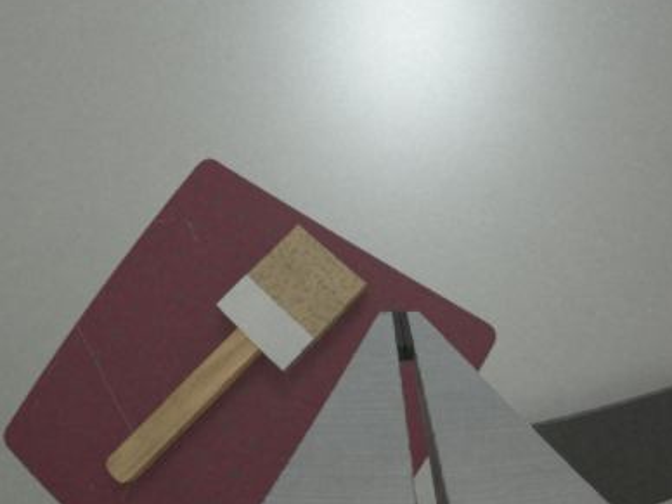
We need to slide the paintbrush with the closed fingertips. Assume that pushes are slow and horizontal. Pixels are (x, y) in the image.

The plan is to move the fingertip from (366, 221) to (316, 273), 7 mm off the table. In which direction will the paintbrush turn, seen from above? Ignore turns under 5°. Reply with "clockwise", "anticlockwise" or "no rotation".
no rotation
